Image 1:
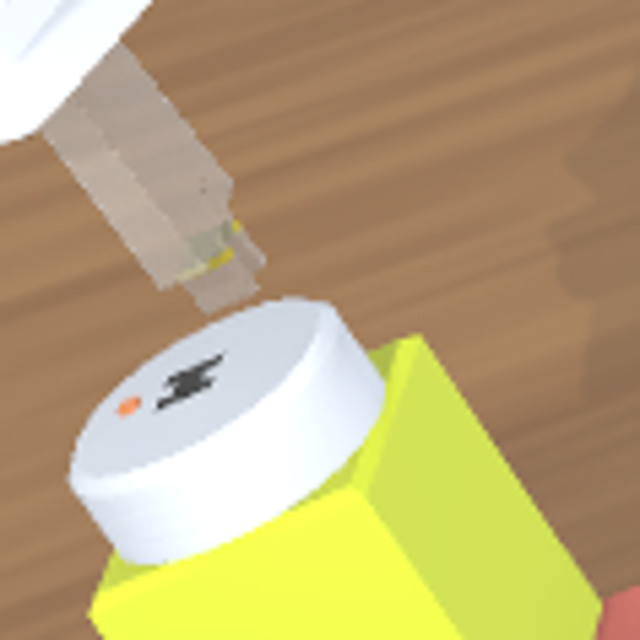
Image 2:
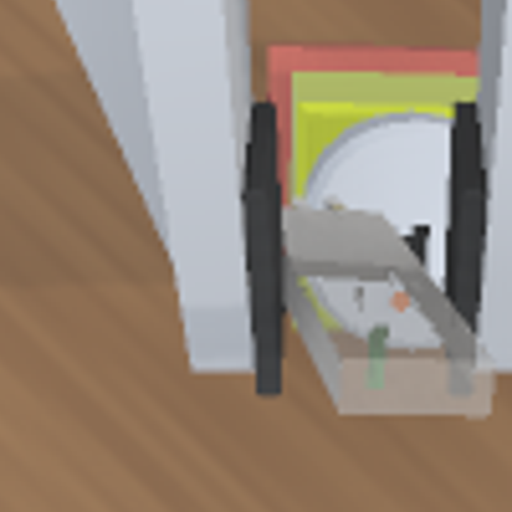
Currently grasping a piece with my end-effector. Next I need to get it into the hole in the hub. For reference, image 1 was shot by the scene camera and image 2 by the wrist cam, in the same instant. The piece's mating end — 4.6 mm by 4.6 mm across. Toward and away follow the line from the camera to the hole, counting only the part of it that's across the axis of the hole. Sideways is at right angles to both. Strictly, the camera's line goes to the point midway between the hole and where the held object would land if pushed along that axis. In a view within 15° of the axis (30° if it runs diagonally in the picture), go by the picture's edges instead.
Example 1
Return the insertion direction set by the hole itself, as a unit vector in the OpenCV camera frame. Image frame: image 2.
[-0.07, -0.47, 0.88]
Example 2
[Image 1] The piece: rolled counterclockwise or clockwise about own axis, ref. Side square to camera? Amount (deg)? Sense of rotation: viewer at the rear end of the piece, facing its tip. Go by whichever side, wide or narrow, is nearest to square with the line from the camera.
Can't tell exactly from this view: somewhere between 63.0° clockwise and 20.0° clockwise. A closer look or another angle would help.
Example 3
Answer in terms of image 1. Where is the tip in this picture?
(236, 287)
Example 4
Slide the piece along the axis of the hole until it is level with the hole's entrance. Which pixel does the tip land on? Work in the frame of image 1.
(249, 306)
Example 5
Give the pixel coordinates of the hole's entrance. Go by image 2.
(402, 249)
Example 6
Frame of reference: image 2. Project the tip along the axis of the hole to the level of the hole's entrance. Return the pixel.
(312, 215)
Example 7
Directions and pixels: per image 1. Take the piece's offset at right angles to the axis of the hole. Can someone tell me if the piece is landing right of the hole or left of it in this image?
It's landing right of it.
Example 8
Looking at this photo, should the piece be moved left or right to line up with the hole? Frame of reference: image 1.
It should be moved left.
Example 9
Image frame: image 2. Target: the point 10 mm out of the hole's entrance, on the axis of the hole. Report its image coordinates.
(412, 275)
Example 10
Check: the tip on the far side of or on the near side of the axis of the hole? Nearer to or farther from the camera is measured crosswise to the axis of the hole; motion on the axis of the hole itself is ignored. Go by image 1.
far side
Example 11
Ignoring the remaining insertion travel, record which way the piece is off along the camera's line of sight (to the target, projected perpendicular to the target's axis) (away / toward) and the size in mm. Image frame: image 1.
Away, 6.6 mm
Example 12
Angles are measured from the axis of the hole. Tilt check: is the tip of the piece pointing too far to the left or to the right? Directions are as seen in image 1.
right
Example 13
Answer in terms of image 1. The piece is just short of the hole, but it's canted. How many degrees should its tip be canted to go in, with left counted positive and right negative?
+2.8°
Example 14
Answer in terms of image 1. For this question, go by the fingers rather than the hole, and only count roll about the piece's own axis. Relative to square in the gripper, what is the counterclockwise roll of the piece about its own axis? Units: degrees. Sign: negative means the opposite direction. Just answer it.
-4.5
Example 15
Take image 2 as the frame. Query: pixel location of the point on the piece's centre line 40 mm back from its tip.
(391, 344)
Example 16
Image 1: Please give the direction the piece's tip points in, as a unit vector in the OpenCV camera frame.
[0.48, 0.71, 0.51]
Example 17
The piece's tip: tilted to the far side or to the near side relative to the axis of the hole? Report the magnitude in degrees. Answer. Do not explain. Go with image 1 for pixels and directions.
far side, 5.3°
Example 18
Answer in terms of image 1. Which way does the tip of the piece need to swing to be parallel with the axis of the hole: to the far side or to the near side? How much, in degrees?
near side, 5.3°
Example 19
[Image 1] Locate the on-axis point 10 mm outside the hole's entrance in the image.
(118, 280)
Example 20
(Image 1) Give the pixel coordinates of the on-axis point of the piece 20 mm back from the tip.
(90, 97)
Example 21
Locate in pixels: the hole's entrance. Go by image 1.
(189, 382)
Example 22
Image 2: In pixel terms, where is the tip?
(312, 219)
